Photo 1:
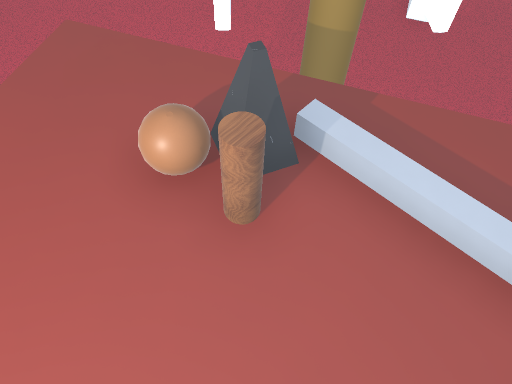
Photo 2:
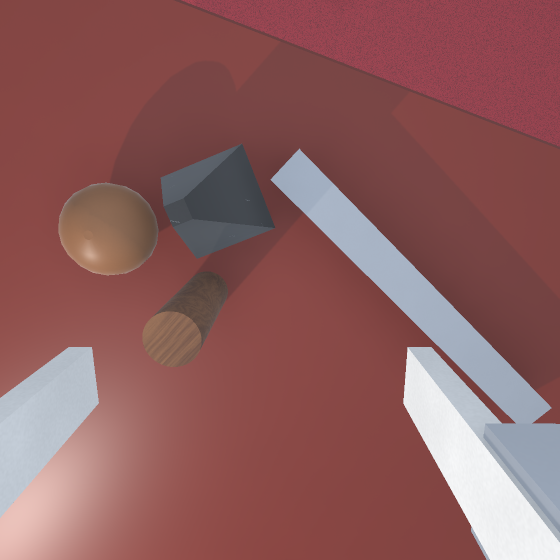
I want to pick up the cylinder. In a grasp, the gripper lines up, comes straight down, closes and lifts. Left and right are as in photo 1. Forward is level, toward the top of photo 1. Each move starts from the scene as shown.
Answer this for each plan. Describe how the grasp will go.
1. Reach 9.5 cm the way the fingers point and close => A finger hits the cylinder on the way in.
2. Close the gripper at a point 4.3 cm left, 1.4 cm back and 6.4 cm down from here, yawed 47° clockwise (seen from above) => It's held firmly, and lifts cleanly.
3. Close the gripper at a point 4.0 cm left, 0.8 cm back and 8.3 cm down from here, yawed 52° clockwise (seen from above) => It's held firmly, and lifts cleanly.
